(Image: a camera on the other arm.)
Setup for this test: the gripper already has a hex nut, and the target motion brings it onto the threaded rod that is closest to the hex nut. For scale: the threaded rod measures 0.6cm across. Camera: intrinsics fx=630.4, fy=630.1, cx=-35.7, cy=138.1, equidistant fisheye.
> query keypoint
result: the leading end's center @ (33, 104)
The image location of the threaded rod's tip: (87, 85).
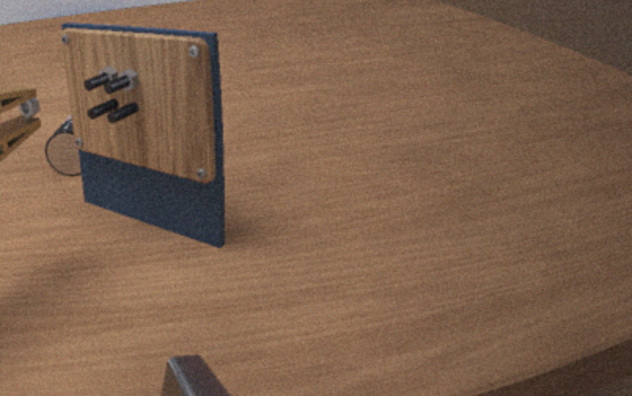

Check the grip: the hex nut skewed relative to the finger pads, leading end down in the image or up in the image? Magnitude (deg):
Hard to tell from this view: somewhere between 18° up and 18° down. I'd look again from closer, or from another side.
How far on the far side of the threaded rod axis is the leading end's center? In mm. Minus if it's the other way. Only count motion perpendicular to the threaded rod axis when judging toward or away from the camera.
+0.7
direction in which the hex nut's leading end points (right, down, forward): [0.80, -0.33, 0.51]
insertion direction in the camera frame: [0.80, -0.33, 0.50]
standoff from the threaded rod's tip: 35.7 mm
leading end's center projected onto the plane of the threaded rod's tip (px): (85, 83)
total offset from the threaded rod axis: 1.6 mm
